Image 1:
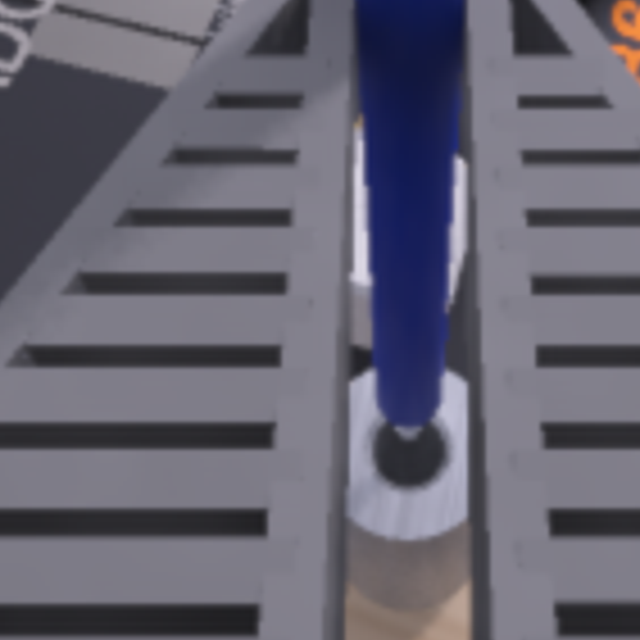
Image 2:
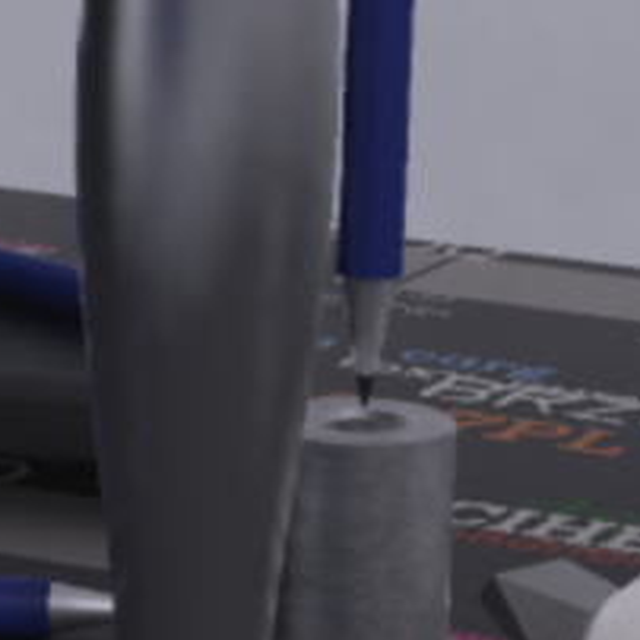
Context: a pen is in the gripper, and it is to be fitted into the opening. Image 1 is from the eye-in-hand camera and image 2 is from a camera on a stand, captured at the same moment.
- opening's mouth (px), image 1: x=408, y=447
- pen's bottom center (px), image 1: x=408, y=440
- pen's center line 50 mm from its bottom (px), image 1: x=409, y=256
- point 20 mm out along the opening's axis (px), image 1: x=408, y=388
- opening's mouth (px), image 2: x=361, y=420
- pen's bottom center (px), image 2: x=364, y=405
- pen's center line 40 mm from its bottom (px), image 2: x=378, y=52
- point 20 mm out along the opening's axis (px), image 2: x=366, y=245
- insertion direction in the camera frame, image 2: [-0.03, 0.98, 0.20]
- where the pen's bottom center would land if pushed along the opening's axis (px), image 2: x=363, y=421
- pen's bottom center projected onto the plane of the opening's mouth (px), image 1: x=408, y=444
